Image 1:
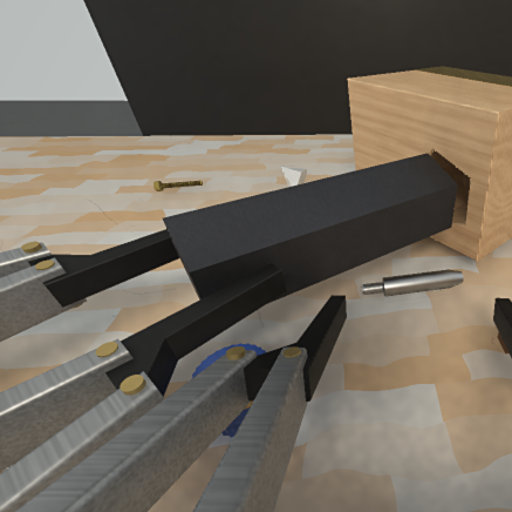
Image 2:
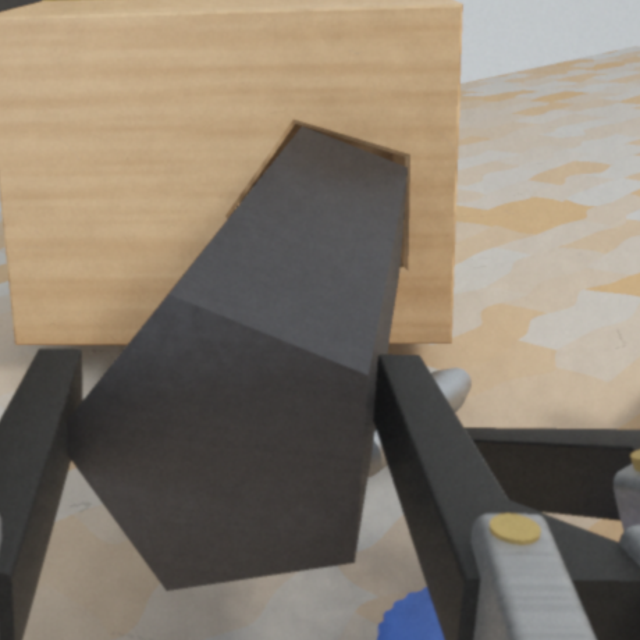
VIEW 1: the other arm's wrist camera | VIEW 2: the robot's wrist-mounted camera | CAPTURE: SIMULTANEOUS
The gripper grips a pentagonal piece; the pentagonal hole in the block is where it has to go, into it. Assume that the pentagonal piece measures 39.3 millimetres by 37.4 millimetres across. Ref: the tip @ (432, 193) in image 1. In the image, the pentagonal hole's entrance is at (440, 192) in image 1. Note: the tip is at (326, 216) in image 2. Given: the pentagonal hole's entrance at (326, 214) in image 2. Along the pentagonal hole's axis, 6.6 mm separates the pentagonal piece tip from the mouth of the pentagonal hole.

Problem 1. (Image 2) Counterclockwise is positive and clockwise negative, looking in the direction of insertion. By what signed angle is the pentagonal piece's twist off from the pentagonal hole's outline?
-3°
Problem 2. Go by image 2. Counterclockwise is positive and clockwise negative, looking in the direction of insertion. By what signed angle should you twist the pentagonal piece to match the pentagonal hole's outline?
+3°
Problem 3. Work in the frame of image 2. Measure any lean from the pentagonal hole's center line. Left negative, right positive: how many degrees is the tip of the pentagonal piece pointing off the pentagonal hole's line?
7°
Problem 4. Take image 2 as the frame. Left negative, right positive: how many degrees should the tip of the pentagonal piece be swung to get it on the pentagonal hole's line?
-7°
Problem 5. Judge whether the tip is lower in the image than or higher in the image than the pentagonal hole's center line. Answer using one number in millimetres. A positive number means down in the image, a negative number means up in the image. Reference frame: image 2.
-1.3
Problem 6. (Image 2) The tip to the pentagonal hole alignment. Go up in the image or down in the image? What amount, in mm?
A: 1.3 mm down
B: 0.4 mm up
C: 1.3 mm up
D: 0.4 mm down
A
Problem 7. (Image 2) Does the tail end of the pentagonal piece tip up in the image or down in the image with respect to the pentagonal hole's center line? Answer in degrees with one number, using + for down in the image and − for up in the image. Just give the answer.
0
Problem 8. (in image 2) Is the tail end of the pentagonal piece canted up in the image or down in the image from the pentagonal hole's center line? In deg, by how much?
0°
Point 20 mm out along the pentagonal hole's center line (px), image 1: (414, 203)
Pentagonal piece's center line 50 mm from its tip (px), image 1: (350, 220)
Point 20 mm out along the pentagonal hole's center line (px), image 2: (327, 239)
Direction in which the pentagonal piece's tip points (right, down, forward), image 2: [0.19, -0.30, 0.94]
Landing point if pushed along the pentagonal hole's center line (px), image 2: (326, 209)
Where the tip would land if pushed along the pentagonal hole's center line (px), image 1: (440, 190)
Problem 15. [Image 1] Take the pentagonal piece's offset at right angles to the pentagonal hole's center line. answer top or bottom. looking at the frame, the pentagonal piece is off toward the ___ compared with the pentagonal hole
top
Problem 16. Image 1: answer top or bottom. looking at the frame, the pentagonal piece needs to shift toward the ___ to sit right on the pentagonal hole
bottom
